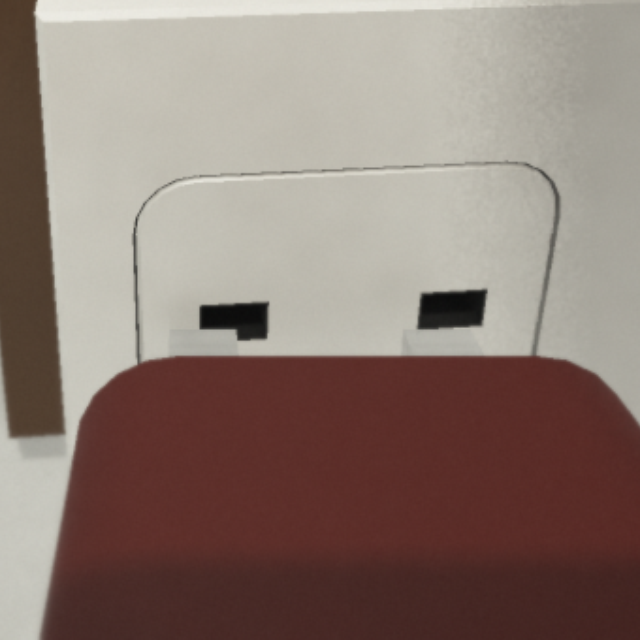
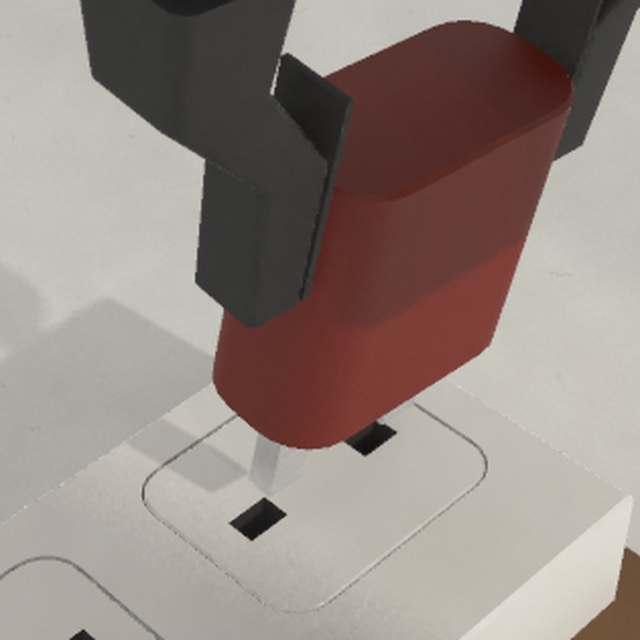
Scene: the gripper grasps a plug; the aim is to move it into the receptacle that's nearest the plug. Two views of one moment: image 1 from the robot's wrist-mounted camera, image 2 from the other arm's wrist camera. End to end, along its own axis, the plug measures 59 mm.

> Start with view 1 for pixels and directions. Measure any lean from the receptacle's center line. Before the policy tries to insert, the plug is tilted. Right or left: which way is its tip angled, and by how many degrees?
Right, 2.0 degrees
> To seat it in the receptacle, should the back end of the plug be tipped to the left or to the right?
right
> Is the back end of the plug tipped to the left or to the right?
left
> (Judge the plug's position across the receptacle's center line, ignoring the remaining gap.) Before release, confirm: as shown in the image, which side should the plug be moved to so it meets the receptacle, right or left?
Right
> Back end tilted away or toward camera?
toward
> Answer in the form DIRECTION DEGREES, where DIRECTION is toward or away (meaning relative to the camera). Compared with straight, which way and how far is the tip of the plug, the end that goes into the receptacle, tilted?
away 9.0
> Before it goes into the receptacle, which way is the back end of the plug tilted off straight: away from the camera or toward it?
The back end is tilted 9.0° toward the camera.
